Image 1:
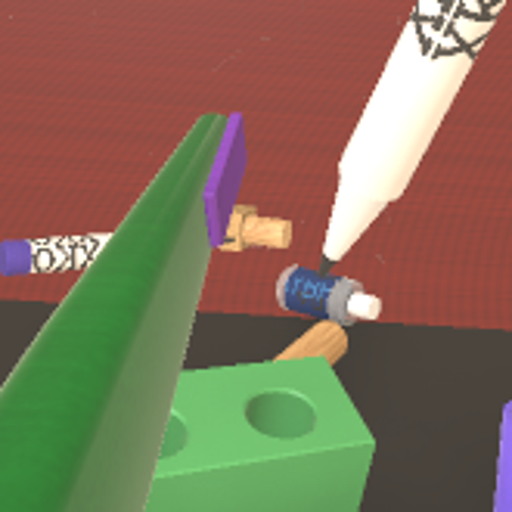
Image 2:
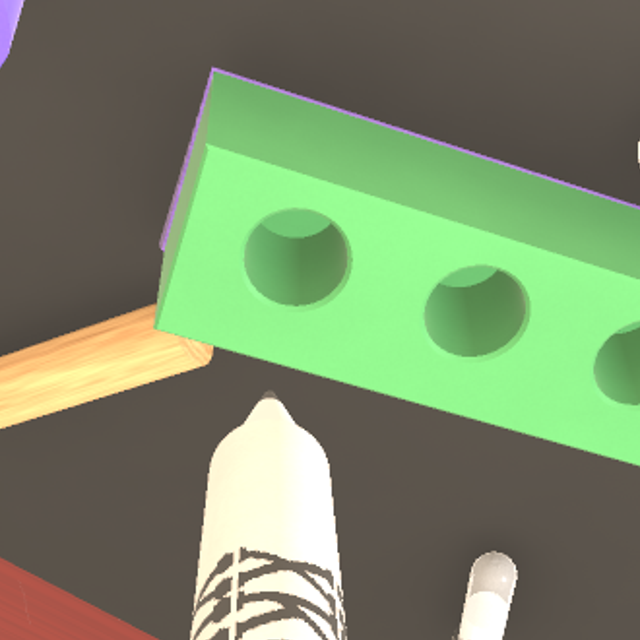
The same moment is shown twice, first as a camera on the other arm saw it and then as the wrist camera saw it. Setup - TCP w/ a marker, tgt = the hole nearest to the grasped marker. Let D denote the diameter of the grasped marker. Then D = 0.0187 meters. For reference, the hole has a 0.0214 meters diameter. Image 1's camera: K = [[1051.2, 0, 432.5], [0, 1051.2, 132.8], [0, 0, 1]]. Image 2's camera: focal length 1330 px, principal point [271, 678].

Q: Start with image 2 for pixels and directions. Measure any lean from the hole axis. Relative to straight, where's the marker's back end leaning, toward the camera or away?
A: It's leaning toward the camera.

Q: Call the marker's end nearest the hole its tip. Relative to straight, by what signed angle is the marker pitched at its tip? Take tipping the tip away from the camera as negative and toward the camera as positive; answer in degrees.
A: -16°

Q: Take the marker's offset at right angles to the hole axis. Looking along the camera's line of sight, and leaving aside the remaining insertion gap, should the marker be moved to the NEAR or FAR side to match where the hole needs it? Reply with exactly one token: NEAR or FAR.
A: NEAR

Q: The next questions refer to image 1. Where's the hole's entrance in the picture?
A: [281, 412]

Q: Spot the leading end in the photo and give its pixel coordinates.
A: [320, 276]

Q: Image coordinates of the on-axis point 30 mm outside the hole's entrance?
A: [299, 330]

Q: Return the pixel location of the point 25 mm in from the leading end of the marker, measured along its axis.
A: [351, 216]

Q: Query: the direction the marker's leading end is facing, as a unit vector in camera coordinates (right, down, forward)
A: [-0.40, 0.74, 0.55]

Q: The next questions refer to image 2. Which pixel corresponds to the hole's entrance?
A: [295, 261]

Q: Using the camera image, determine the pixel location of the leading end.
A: [269, 395]

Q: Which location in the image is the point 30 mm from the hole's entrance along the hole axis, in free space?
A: [295, 340]

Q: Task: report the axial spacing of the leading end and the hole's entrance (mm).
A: 47.4

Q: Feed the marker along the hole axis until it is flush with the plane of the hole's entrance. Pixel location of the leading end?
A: [273, 264]

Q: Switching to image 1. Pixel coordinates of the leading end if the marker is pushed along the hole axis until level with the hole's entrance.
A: [292, 406]

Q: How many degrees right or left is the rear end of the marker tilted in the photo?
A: 11° right.

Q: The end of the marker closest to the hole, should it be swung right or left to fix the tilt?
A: It should be swung right.
